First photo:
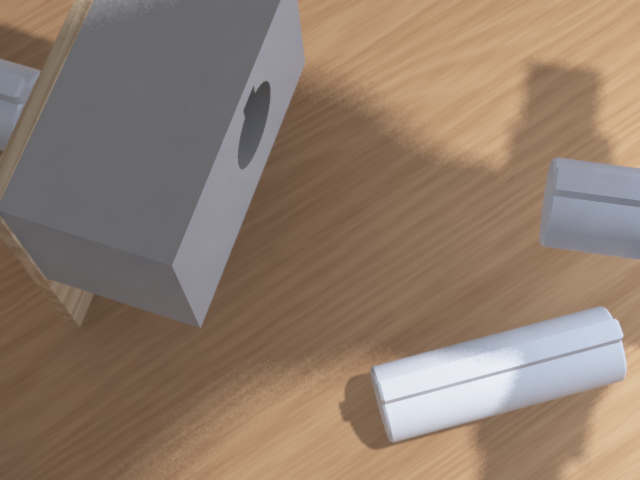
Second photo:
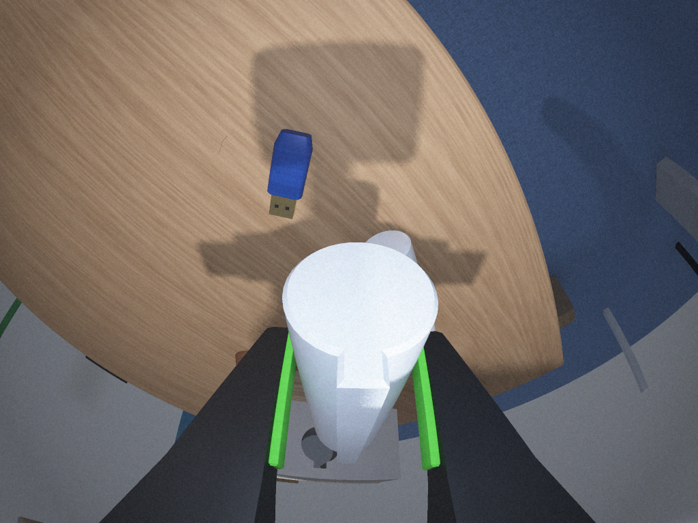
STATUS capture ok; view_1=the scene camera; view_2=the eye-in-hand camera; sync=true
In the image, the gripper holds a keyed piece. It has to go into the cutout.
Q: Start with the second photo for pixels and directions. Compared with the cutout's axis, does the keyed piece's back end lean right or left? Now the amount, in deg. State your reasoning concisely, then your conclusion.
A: Tip at (346, 423)
50 mm back along its center line: (352, 372)
If it were straight, that would be at (386, 376)
The difference has a component of 33.1 px left
At about 3.82 px/mm, that's 33.1 / 3.82 = 8.7 mm
Its back end leans asin(8.7 / 50) = 10° that way, so its tip points right
So: left, 10°
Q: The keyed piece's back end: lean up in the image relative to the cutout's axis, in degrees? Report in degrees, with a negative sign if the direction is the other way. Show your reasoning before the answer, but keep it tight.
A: Tip at (346, 423)
50 mm back along its center line: (352, 372)
If it were straight, that would be at (386, 376)
The difference has a component of 3.3 px up in the image
At about 3.51 px/mm, that's 3.3 / 3.51 = 0.9 mm
Its back end leans asin(0.9 / 50) = 1° that way, so its tip points down in the image
So: 1
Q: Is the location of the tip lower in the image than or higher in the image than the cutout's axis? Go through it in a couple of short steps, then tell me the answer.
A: Tip at (346, 423), cutout at (321, 444)
Gap along the axis ≈ 91.0 mm
Pushed straight in, it lands at (320, 452)
Its miss has a component of 8.2 px down in the image
Scale that way ≈ 1.31 px/mm
Offset = 8.2 / 1.31 = 6.3 mm
So: lower
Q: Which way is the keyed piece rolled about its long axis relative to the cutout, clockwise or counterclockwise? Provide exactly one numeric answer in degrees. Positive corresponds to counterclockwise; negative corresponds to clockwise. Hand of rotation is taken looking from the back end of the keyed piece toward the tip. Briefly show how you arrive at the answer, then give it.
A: Across its tip, its midline runs from (317, 422) to (376, 423)
Matched to the cutout, that would run from (317, 422) to (376, 423)
So it's rolled about 0°
So: 0
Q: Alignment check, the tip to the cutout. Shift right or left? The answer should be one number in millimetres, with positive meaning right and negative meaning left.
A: 0.5
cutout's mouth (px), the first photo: (254, 125)
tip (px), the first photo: (546, 201)
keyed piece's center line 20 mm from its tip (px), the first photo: (615, 210)
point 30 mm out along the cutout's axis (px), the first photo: (347, 152)
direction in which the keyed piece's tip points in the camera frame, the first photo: [-0.99, -0.14, 0.09]
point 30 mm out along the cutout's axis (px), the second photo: (327, 436)
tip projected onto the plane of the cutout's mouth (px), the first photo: (252, 115)
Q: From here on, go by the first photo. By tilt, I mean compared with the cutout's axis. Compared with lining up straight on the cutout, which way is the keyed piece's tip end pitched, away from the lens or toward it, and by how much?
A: Toward the lens, 5°
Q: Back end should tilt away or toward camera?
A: toward
